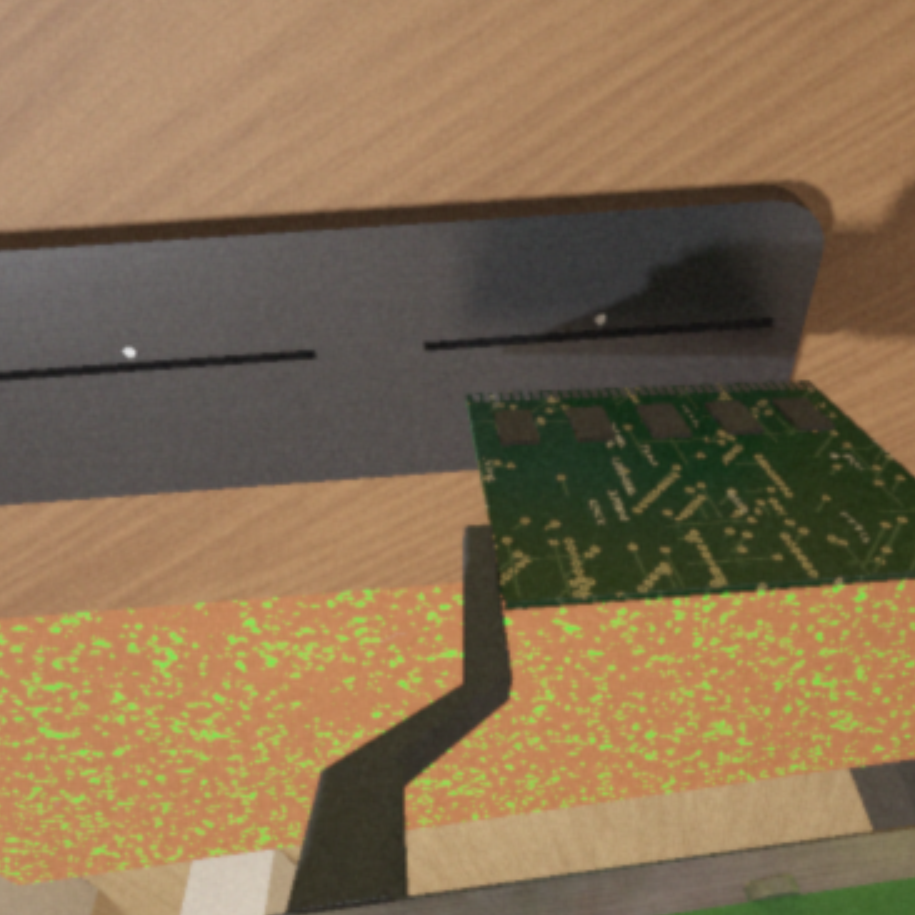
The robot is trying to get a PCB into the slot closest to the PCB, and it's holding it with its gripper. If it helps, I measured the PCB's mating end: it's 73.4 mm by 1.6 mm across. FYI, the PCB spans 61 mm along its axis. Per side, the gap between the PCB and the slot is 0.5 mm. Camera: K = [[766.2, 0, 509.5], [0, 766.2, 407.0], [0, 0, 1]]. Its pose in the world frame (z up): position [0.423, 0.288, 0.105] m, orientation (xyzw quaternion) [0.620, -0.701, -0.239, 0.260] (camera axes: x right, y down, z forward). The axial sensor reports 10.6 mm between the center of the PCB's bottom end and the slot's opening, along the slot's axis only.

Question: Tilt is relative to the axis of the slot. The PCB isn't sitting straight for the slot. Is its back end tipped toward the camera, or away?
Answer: Toward

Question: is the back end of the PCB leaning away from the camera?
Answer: no

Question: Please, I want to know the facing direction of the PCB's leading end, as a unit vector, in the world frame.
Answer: [-0.22, 0.09, -0.97]

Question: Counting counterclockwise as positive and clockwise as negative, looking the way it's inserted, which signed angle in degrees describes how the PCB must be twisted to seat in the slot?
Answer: 5°

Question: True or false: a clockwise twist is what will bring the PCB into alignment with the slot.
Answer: False

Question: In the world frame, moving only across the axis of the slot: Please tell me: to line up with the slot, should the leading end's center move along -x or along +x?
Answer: +x

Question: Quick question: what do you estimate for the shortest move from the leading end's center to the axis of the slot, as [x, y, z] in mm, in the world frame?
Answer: [7.6, 7.1, 0.0]

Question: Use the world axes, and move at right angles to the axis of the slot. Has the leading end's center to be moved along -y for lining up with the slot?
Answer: no

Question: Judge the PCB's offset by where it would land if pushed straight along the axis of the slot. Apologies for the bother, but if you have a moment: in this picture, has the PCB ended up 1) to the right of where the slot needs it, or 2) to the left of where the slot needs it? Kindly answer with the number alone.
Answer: 1

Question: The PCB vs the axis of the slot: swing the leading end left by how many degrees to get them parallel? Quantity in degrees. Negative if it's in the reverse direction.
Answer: -8

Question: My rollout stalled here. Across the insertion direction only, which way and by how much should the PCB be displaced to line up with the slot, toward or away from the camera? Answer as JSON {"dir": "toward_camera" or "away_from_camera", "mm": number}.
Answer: {"dir": "toward_camera", "mm": 8.9}

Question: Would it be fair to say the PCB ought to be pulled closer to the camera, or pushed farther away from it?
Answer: pulled
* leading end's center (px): x=641, y=389
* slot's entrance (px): x=599, y=334
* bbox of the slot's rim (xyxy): [425, 317, 771, 351]
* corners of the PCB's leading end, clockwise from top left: x=473, y=392, x=802, y=380, x=800, y=386, x=473, y=399
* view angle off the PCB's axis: 32°
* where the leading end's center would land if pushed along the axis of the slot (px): x=632, y=358
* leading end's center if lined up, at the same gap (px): x=607, y=365
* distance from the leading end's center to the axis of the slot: 10.4 mm
